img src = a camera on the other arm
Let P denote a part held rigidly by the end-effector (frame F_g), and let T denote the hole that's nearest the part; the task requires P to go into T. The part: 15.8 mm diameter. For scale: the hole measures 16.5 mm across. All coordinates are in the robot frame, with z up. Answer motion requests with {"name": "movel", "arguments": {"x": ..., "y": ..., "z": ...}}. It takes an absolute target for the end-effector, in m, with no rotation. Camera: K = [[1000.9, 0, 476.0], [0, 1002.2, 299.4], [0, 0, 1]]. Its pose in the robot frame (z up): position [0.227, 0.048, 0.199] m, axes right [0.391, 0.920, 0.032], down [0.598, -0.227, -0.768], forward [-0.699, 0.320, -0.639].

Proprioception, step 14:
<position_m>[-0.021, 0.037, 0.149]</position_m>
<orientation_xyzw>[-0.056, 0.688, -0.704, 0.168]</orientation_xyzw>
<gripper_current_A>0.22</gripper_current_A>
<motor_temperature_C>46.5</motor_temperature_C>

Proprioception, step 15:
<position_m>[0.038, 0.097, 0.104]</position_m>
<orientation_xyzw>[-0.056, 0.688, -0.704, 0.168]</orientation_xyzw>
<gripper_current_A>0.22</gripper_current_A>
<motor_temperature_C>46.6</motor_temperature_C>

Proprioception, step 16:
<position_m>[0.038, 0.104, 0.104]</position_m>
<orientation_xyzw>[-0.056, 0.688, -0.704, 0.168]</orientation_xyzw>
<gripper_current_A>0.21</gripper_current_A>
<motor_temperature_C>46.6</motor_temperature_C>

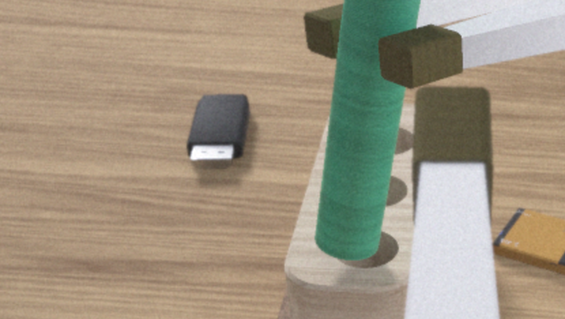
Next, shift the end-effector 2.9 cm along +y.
{"name": "movel", "arguments": {"x": 0.038, "y": 0.133, "z": 0.104}}
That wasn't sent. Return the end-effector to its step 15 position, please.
{"name": "movel", "arguments": {"x": 0.038, "y": 0.097, "z": 0.104}}
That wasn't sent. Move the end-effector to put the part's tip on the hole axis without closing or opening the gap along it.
{"name": "movel", "arguments": {"x": 0.036, "y": 0.109, "z": 0.104}}
